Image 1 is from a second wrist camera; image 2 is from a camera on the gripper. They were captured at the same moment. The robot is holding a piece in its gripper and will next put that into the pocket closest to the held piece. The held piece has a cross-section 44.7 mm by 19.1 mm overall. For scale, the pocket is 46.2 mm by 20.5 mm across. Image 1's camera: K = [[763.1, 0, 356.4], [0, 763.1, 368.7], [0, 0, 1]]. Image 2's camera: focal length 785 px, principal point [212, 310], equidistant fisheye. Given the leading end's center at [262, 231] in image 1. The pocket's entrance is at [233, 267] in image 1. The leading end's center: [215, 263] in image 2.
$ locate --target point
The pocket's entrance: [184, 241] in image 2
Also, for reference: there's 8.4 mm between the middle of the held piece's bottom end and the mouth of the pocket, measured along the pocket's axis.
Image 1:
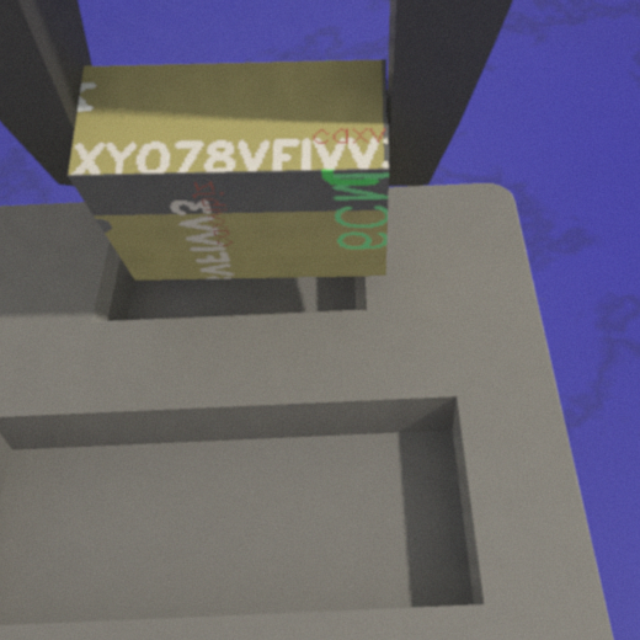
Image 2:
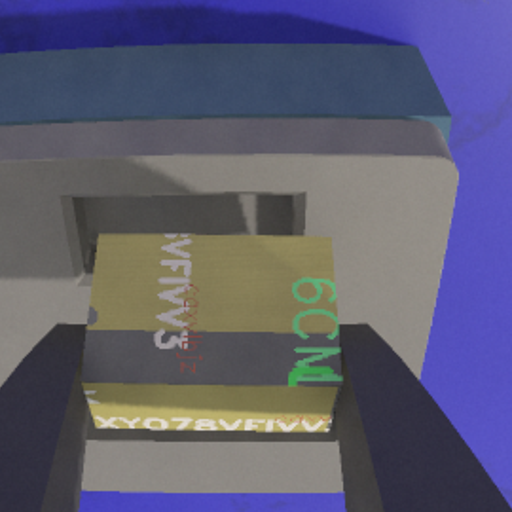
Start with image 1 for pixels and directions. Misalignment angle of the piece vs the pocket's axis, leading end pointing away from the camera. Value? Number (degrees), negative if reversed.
15.3
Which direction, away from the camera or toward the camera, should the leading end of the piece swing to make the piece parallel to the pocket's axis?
toward
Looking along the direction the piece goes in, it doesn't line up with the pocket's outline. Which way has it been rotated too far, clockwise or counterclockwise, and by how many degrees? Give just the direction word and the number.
clockwise 1.8
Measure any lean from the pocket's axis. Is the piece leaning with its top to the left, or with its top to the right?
Top to the left
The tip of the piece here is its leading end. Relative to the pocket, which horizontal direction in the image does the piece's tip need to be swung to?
Left
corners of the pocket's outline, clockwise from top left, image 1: [120, 234], [352, 224], [355, 302], [104, 314]
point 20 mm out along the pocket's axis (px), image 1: [213, 185]
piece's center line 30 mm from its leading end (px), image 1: [233, 125]
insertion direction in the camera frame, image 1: [0.03, 0.58, 0.81]
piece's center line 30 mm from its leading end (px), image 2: [211, 398]
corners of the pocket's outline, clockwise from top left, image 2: [70, 202], [296, 200], [293, 278], [83, 279]
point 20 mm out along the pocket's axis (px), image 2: [178, 304]
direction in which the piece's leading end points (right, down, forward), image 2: [0.02, -0.84, 0.54]
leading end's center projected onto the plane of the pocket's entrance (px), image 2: [216, 238]
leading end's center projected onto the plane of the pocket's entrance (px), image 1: [268, 263]
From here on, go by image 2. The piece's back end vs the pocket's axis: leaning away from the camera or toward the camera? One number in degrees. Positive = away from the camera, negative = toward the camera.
15.5
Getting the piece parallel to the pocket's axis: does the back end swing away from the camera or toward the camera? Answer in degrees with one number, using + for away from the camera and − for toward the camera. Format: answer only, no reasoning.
-15.5
